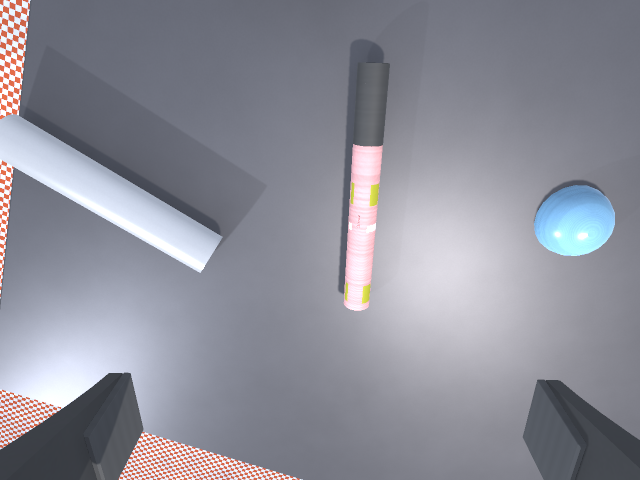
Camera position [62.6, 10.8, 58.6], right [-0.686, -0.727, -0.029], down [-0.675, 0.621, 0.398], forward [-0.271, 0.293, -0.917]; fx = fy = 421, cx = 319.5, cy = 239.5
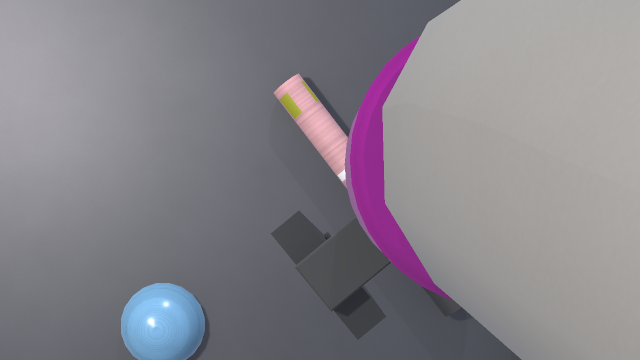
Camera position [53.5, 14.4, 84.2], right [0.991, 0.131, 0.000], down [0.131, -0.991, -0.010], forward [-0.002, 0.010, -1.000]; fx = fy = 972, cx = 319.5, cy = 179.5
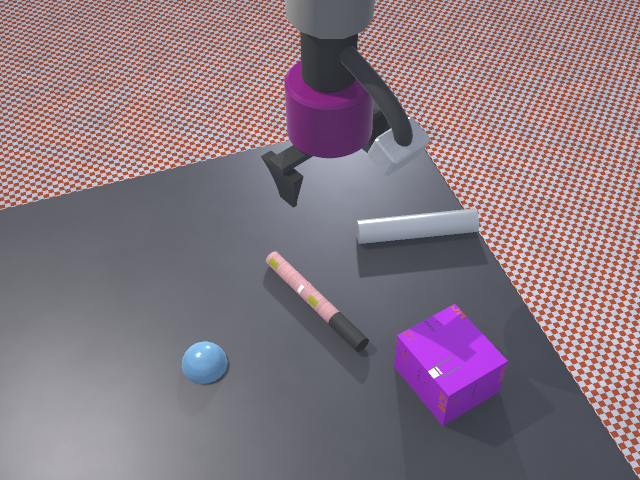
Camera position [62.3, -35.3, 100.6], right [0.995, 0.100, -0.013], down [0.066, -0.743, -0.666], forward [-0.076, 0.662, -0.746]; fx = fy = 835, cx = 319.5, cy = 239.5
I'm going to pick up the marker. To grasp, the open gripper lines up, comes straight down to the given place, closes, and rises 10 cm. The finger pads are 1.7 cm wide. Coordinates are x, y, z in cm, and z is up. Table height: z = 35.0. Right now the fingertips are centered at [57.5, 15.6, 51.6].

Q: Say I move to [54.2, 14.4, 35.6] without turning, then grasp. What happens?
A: It's held firmly, and lifts cleanly.
